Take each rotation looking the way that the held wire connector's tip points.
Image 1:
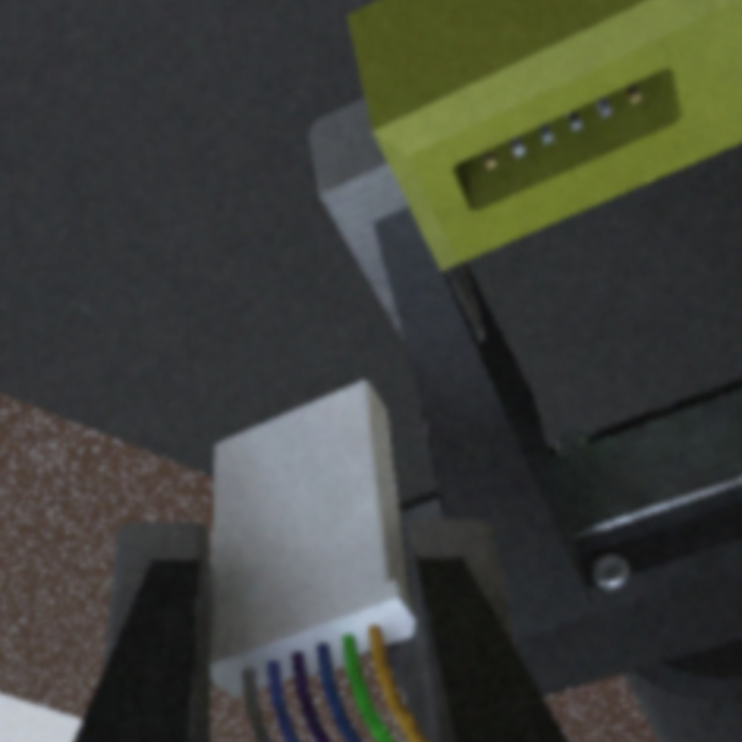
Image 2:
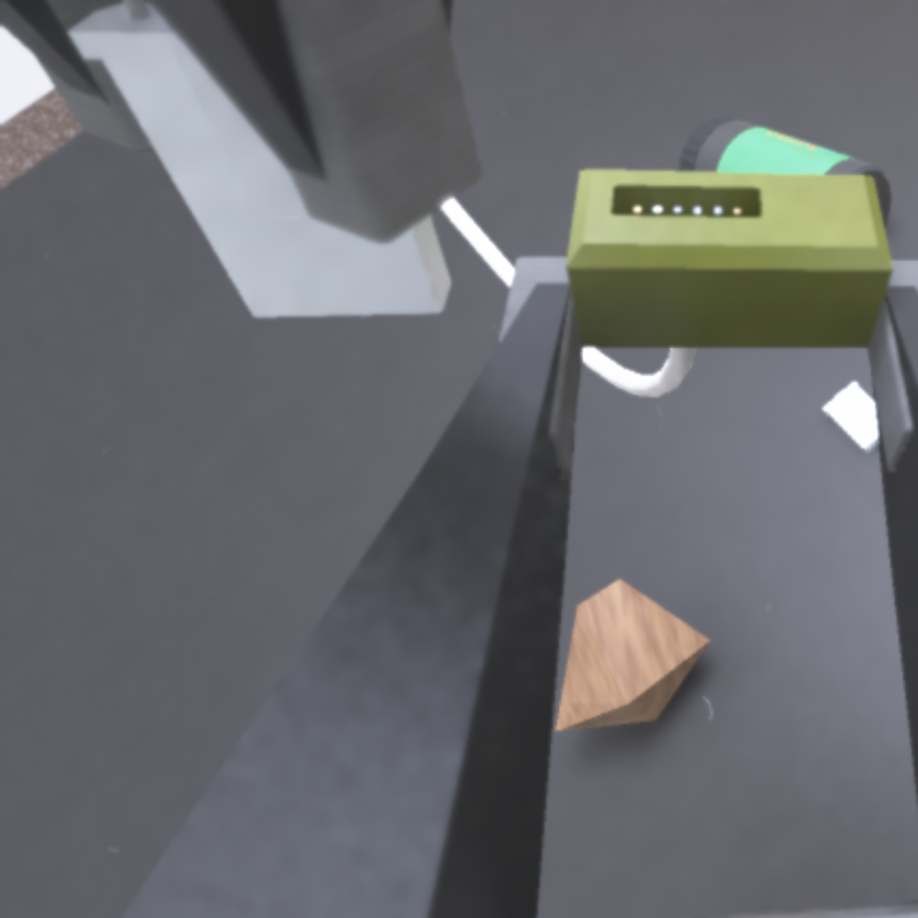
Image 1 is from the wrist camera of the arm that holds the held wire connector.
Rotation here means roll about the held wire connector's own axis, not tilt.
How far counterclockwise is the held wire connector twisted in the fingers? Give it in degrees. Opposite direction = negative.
30
